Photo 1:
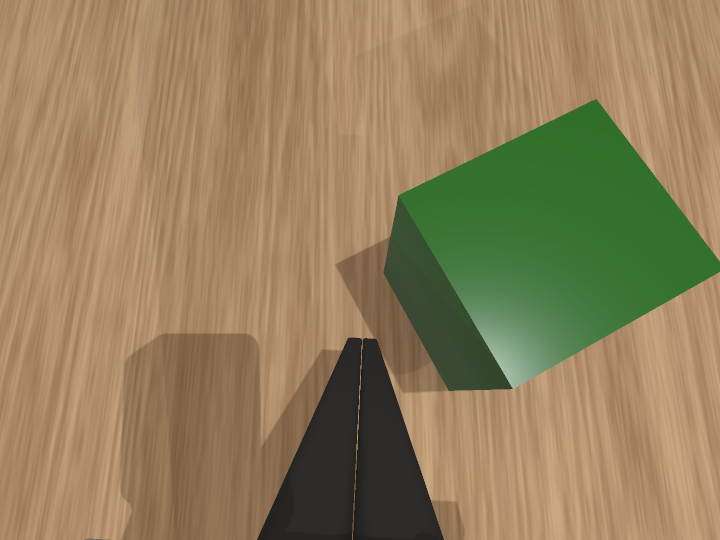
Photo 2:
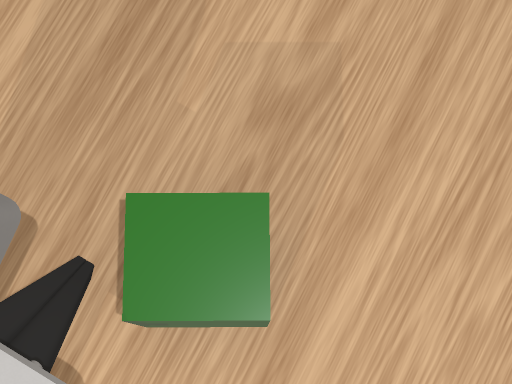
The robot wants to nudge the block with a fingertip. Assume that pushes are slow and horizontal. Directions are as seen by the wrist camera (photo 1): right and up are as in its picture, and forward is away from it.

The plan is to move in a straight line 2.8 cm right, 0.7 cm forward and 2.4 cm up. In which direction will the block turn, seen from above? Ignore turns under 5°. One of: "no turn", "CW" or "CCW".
CW
